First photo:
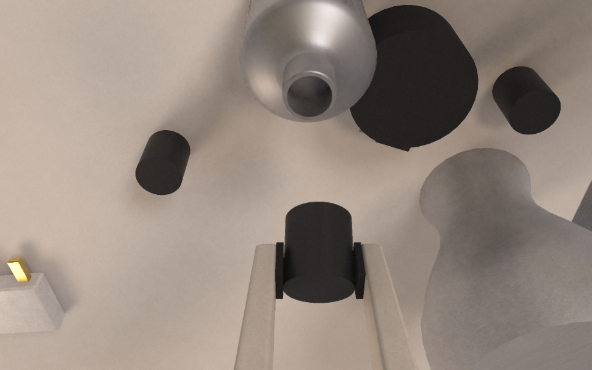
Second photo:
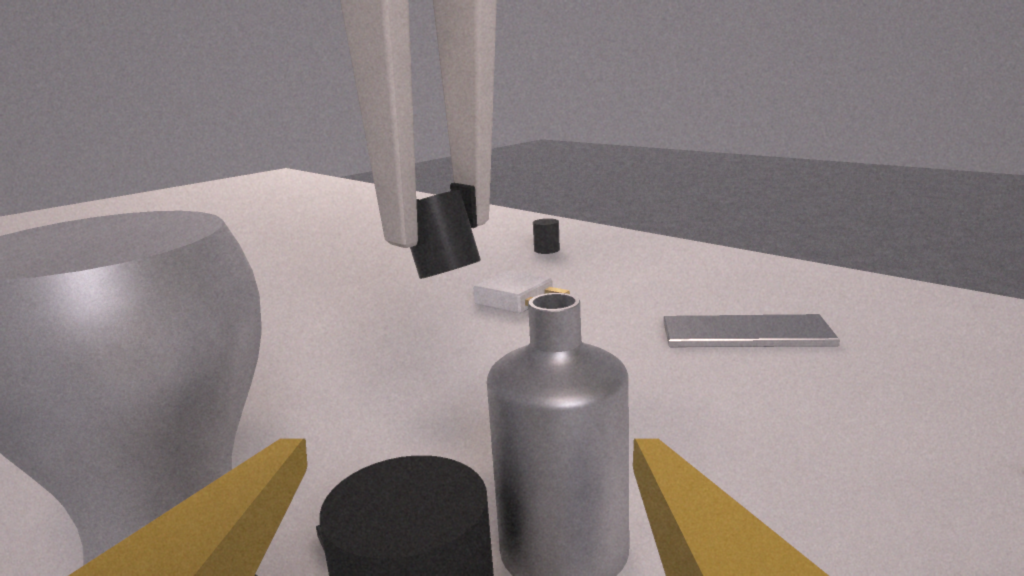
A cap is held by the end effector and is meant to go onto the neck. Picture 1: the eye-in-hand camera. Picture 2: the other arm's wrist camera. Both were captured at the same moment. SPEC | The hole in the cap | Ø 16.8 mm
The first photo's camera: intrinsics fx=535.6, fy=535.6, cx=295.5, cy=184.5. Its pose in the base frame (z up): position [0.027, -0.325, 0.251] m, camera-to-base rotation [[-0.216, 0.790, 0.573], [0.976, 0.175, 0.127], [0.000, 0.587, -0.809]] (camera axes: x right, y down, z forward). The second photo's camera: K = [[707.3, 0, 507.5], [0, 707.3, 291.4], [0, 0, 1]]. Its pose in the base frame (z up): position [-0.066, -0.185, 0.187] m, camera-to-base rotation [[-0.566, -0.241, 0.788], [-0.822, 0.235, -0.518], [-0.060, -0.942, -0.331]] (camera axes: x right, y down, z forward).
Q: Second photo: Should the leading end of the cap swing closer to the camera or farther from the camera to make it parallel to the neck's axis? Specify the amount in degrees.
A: farther, 15 degrees
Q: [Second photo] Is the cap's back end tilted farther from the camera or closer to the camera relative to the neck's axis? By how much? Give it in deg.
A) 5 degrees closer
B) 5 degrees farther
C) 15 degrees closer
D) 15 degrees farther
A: D
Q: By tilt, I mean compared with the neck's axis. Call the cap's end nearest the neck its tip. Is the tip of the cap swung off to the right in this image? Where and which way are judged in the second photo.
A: Yes.
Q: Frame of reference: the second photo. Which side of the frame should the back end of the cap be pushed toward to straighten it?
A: Right
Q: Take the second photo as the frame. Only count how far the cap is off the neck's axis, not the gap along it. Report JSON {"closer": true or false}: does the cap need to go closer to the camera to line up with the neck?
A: {"closer": true}
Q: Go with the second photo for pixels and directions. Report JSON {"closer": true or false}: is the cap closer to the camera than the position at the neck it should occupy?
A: {"closer": false}
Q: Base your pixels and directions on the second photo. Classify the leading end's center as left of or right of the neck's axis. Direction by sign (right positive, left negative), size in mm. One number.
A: -32.2
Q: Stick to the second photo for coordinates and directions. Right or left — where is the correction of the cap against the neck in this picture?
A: Right
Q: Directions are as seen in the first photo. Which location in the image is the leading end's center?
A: x=318, y=218
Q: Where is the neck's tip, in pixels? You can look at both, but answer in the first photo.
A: x=309, y=96
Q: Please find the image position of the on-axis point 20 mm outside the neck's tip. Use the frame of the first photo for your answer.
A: x=311, y=132
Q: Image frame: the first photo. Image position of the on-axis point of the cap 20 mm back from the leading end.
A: x=318, y=275
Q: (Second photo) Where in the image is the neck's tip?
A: x=553, y=301
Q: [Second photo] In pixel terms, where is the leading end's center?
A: x=450, y=269
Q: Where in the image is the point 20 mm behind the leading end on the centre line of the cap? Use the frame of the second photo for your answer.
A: x=432, y=212
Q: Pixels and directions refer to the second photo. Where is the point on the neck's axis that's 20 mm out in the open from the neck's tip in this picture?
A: x=551, y=237
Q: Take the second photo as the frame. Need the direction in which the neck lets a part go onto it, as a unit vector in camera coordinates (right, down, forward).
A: [0.06, 0.94, 0.33]
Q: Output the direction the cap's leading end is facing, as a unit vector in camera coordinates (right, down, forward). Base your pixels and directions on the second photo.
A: [0.29, 0.96, 0.08]
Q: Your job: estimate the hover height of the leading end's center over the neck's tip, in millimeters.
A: 3.6 mm
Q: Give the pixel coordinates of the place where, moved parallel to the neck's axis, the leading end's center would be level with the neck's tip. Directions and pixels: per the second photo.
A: x=451, y=280
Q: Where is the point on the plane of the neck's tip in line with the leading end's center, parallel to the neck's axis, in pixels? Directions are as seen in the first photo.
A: x=318, y=211
